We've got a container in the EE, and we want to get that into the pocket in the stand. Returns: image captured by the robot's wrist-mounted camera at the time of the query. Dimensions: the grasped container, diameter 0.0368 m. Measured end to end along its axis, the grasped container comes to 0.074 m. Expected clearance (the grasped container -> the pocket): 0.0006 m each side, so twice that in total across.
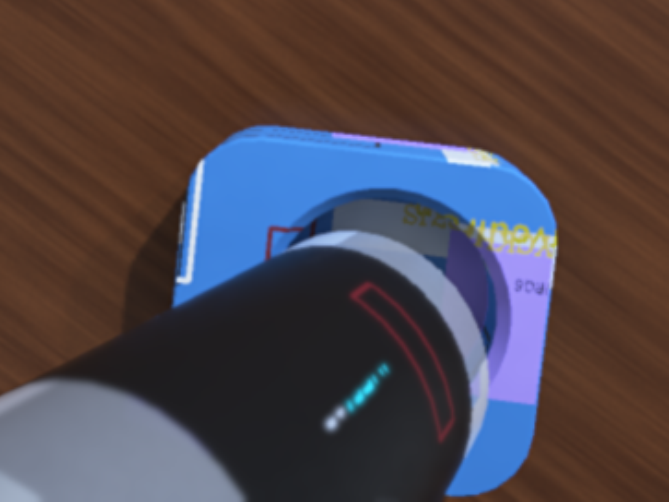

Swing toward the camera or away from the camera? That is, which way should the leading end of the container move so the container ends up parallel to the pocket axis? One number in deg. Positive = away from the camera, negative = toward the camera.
-2
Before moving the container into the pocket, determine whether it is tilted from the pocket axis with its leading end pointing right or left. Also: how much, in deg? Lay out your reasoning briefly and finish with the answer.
Leading end at (364, 356)
30 mm back along its center line: (267, 448)
If it were straight, that would be at (366, 464)
The difference has a component of 100.1 px left
At about 9.08 px/mm, that's 100.1 / 9.08 = 11.0 mm
Its tail end leans asin(11.0 / 30) = 22° that way, so its leading end points right
So: right, 22°
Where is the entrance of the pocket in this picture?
(382, 315)
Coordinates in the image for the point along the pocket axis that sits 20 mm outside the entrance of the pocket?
(386, 364)
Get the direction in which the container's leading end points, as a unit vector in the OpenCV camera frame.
[0.41, -0.02, 0.91]
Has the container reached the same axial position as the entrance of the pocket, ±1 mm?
no
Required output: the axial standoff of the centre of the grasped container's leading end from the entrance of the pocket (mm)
17.2 mm
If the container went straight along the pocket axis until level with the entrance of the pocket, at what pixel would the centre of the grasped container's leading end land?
(364, 315)
